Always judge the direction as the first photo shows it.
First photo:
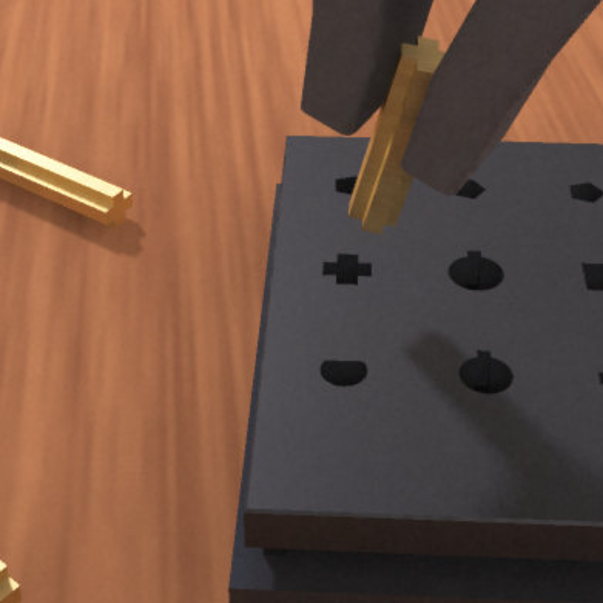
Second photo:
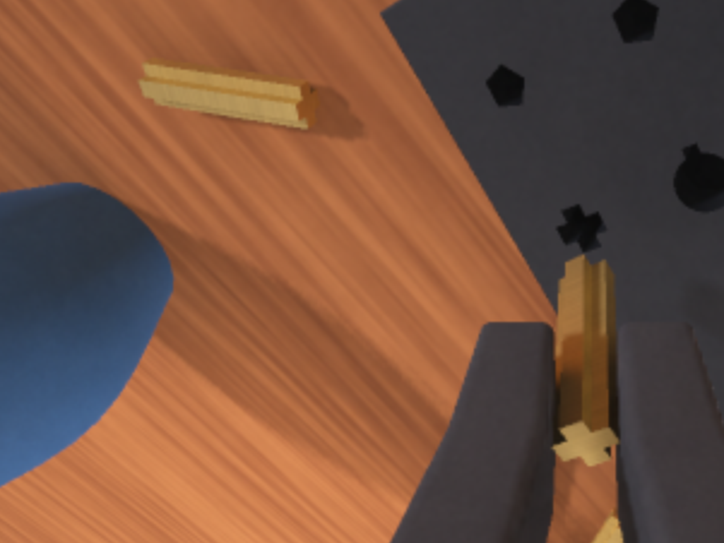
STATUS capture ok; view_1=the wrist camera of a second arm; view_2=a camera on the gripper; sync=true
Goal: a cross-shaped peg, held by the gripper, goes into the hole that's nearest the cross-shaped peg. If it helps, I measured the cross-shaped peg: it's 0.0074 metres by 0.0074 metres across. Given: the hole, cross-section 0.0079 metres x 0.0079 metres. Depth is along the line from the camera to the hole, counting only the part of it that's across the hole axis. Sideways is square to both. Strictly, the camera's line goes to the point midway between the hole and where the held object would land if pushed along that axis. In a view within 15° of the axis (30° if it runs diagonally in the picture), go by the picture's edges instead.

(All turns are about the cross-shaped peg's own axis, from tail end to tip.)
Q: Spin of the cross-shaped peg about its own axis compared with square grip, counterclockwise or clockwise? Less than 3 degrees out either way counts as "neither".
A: Counterclockwise

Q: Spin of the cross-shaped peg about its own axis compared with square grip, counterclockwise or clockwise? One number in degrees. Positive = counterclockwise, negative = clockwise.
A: 28
